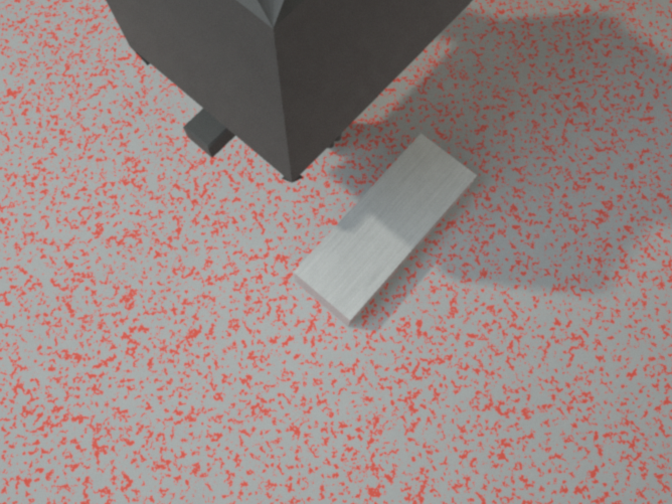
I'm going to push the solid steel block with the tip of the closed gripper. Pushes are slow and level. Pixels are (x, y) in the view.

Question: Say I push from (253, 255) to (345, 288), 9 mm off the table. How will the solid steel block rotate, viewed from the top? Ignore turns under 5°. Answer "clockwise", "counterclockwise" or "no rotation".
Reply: counterclockwise
